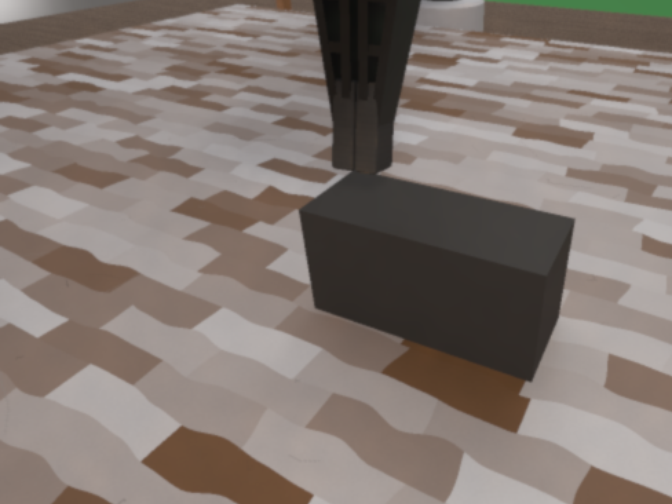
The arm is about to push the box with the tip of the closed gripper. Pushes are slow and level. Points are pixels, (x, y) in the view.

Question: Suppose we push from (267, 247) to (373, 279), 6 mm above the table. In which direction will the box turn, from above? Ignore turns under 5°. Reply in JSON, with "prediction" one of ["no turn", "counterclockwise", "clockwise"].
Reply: {"prediction": "no turn"}

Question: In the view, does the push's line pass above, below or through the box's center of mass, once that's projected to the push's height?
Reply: Through it

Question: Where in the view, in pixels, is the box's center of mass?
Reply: (435, 266)

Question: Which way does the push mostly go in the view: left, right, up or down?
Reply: right
